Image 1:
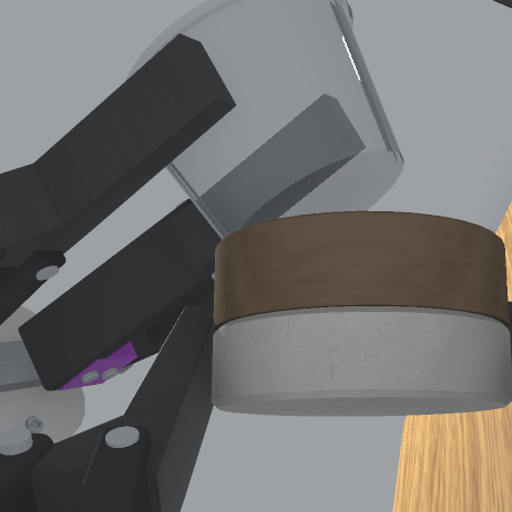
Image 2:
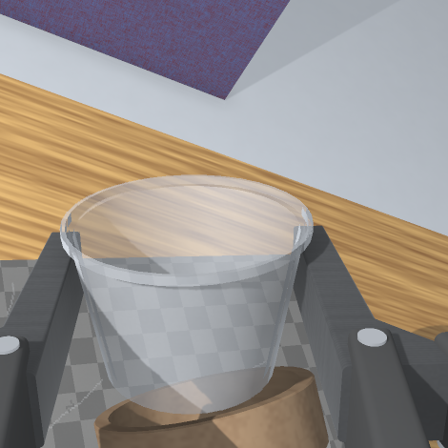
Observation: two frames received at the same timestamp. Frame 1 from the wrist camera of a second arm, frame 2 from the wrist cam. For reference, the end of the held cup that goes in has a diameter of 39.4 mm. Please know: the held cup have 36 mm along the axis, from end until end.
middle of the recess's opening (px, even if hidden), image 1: (359, 252)
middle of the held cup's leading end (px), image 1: (319, 208)
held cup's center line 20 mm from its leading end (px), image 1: (274, 129)
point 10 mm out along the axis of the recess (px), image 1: (358, 203)
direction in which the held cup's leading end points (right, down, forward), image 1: [0.48, 0.84, -0.25]
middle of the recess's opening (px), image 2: (203, 395)
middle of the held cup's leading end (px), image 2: (190, 360)
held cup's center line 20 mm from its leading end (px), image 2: (187, 285)
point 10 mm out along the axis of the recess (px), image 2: (194, 355)
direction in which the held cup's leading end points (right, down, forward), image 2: [0.03, 0.92, 0.40]
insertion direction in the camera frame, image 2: [0.22, 0.97, -0.05]
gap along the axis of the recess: 10.6 mm
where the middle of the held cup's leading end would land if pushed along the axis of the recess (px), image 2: (199, 404)
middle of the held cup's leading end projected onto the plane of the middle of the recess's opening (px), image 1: (319, 259)
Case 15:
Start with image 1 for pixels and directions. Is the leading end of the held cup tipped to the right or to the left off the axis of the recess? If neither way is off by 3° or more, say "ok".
right
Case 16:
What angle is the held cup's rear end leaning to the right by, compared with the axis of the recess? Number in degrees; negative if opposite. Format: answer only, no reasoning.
-28
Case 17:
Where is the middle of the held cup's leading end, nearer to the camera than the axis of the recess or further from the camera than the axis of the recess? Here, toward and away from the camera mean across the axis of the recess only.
further
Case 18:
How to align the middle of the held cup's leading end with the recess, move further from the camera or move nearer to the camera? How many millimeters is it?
5.1 mm nearer
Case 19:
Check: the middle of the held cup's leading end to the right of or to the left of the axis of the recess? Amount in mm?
7.8 mm left
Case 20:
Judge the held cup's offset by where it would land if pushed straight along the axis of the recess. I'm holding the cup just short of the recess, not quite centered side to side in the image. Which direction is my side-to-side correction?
Rightward.
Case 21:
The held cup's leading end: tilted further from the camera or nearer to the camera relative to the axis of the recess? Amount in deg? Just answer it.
3° nearer
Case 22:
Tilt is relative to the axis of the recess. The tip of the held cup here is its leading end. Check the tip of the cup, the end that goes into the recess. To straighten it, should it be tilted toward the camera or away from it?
Away from it
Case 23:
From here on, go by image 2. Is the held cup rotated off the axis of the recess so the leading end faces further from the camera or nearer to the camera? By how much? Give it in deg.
27° further
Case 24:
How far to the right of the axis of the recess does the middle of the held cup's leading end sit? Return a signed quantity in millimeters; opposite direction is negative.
-1.3
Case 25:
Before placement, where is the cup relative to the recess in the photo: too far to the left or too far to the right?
It's too far to the left.
